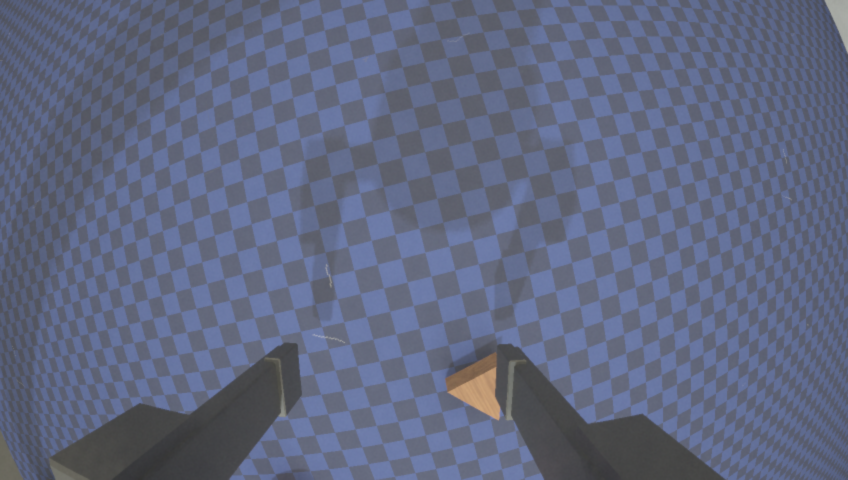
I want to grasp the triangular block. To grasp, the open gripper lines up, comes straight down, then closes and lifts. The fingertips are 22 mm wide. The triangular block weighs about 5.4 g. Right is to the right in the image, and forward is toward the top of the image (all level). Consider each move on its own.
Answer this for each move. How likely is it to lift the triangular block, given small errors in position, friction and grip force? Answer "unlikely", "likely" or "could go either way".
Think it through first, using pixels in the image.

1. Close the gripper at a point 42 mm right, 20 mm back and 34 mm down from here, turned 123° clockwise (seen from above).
Open fingertips: (437, 443) and (525, 318)
Their height above the table: 14 mm
Way in: clear.
The fingers overlap it by 6 mm from their tips.
Width at the pads: 27 mm
Once gripped, the pads press on it head-on.
Weight: about 5.4 g
Center of mass: (480, 385), 2 mm horizontally from the middle of where it's gripped
The pads can hold that.
Answer: likely

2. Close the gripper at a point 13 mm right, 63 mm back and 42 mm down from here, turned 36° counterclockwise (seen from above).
Open fingertips: (368, 478) and (485, 407)
Their height above the table: 6 mm
Way in: a finger hits the triangular block at (488, 397).
Answer: unlikely
